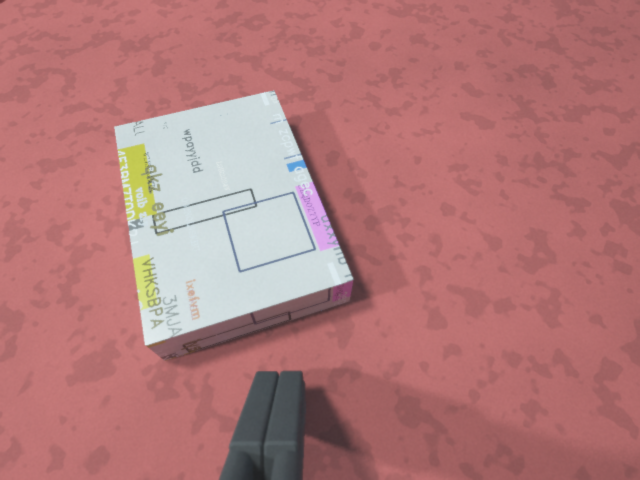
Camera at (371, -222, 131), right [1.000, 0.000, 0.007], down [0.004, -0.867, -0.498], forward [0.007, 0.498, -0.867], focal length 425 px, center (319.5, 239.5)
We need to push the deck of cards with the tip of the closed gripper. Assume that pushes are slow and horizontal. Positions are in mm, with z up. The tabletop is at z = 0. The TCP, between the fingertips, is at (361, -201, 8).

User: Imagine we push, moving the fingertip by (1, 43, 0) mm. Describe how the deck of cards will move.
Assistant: It slides, and turns counterclockwise by about 15° (seen from above).
